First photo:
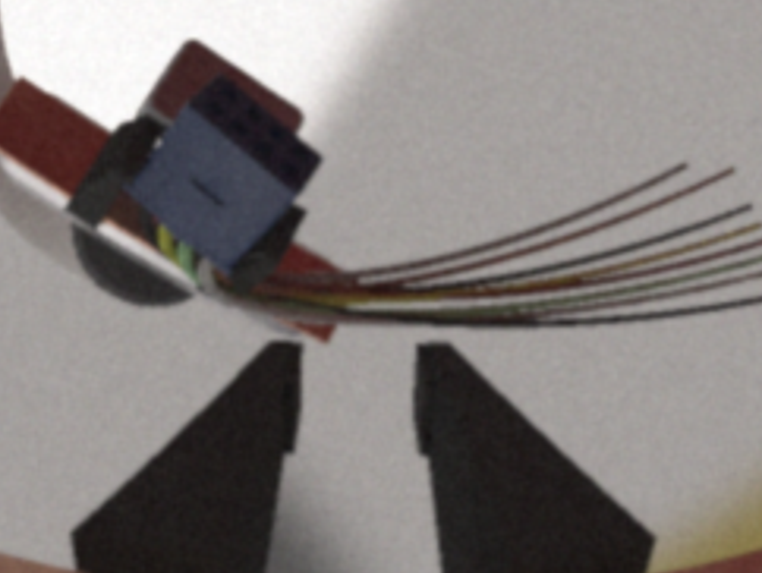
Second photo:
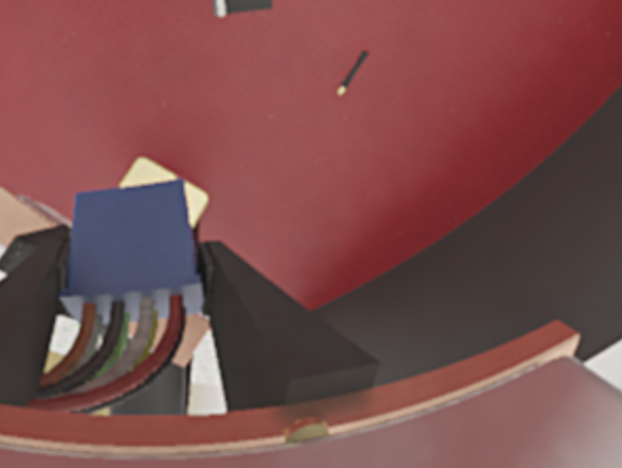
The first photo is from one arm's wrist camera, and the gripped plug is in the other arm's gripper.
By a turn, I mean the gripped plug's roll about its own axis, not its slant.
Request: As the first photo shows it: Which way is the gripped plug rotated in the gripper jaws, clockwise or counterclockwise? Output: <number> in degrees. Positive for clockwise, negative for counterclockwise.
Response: 11.5

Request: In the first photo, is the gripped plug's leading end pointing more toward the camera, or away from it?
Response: toward

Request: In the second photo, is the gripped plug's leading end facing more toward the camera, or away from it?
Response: away
